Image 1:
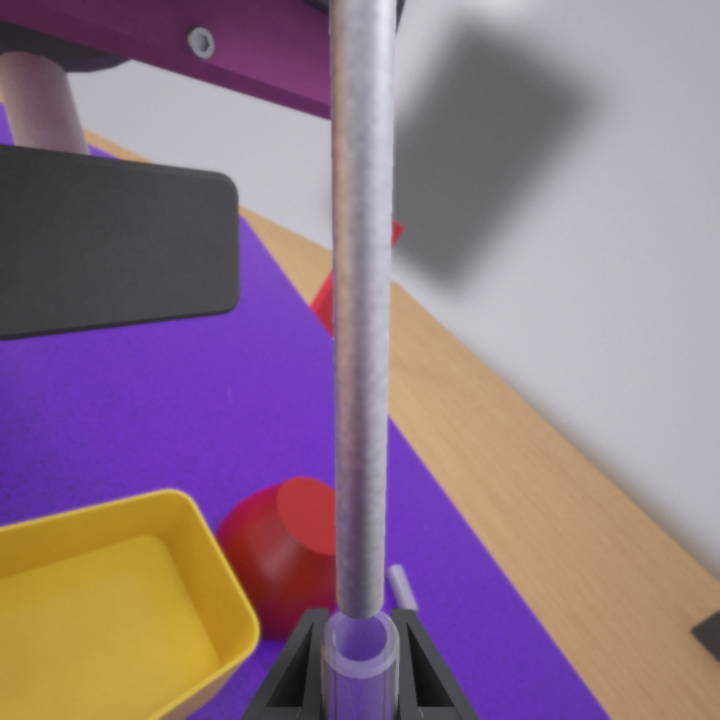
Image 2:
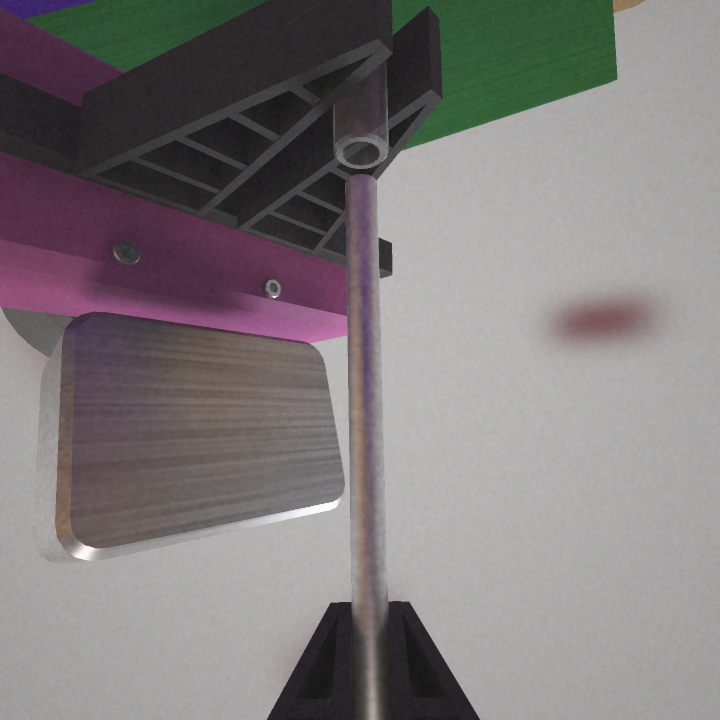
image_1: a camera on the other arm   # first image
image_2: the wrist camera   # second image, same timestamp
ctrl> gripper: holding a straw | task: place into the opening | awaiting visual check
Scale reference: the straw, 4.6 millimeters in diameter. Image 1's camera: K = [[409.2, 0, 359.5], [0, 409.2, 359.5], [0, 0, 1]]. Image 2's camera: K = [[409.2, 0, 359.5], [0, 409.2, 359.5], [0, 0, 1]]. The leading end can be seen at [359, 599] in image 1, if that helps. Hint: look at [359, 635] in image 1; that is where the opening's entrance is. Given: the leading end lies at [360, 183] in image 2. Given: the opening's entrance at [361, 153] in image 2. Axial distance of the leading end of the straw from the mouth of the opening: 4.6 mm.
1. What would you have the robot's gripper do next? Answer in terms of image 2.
It's lined up and straight, so slide it straight in.
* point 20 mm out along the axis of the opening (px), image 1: [359, 456]
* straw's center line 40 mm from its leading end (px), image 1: [362, 155]
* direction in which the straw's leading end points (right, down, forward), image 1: [0.00, 0.97, 0.25]
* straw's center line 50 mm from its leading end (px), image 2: [368, 548]
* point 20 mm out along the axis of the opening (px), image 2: [363, 286]
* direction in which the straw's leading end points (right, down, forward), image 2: [-0.02, -0.99, 0.14]
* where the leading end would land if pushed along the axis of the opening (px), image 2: [360, 154]
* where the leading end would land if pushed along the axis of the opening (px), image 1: [359, 636]
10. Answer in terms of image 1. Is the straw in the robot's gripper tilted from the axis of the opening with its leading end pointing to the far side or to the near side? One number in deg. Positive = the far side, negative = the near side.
0
